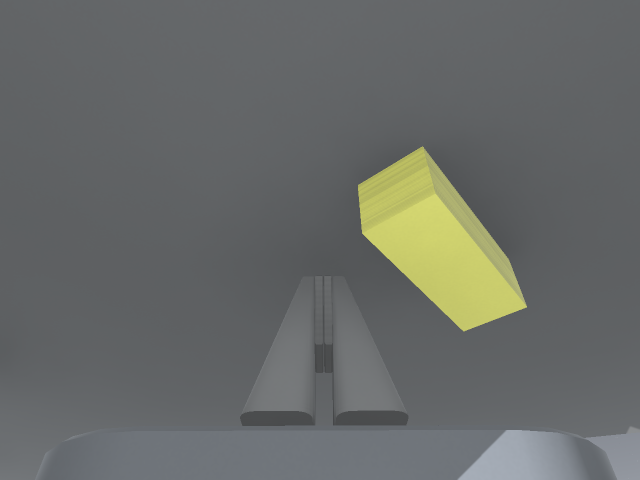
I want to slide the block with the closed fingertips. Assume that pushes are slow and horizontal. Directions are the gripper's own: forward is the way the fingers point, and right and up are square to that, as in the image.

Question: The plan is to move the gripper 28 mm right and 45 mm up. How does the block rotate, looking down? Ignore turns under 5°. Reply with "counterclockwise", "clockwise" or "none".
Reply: clockwise

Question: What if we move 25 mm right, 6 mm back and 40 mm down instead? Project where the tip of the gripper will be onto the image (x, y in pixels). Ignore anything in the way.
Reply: (389, 369)

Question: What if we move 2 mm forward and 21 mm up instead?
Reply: (323, 242)
